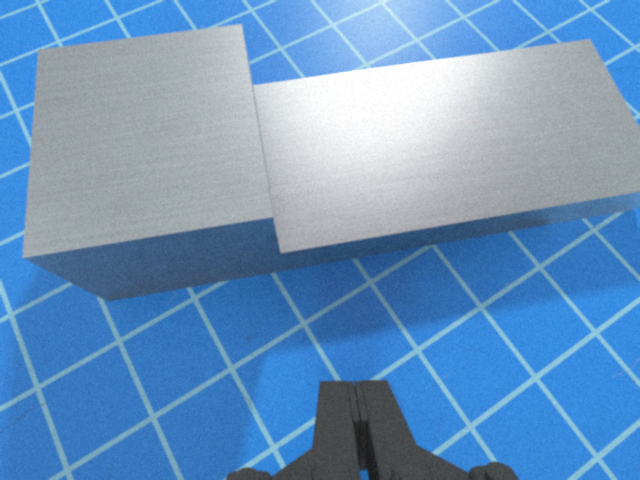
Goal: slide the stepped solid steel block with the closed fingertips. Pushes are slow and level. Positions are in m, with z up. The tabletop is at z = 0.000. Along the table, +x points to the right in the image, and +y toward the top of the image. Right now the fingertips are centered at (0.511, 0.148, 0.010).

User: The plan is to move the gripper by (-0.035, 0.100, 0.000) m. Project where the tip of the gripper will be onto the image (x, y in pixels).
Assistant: (241, 88)

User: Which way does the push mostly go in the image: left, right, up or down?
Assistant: up

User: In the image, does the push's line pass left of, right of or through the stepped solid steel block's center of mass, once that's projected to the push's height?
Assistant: Left of it

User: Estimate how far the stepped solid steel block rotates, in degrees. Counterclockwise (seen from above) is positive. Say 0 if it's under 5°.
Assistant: -33
